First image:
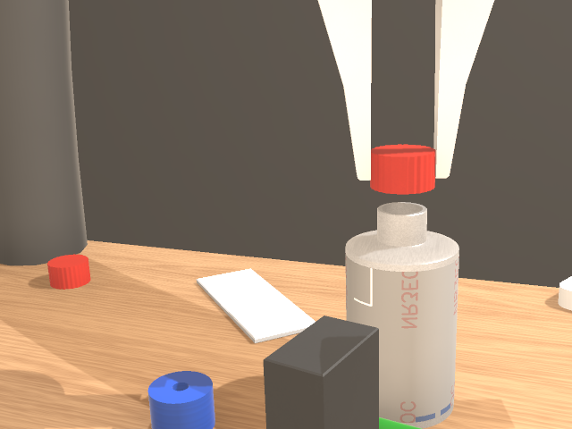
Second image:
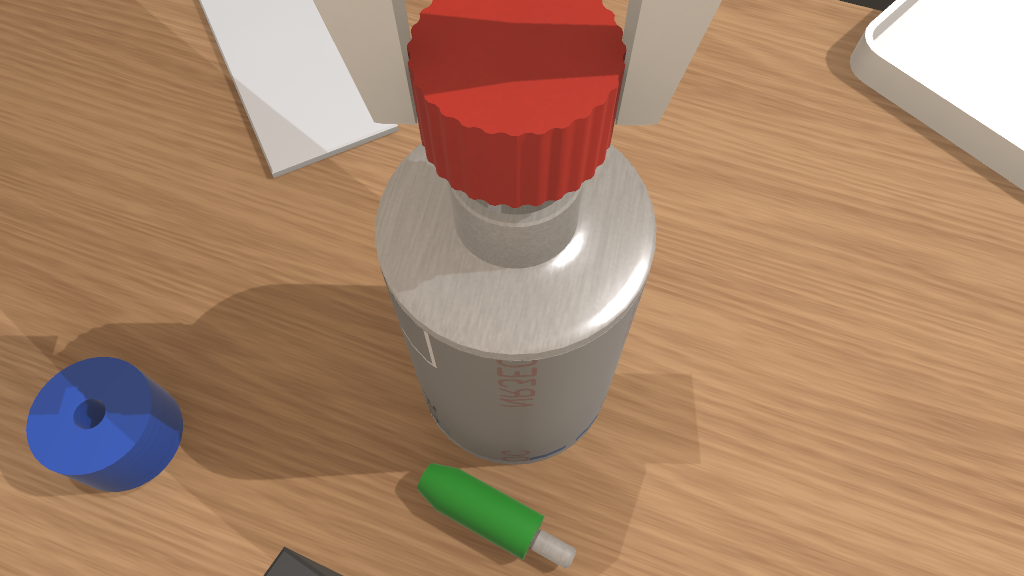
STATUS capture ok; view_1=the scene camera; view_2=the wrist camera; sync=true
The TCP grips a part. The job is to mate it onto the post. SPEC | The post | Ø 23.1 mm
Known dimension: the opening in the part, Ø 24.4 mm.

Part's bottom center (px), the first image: (402, 186)
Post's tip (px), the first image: (402, 208)
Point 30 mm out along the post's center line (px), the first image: (402, 144)
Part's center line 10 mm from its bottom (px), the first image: (402, 165)
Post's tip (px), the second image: (515, 166)
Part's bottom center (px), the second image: (516, 126)
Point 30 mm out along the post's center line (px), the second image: (516, 32)
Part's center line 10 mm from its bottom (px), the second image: (516, 82)
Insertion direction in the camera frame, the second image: [0.00, 0.44, 0.90]
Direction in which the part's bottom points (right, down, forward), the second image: [0.00, 0.44, 0.90]
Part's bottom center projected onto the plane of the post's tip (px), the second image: (515, 166)
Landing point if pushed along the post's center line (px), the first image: (402, 208)
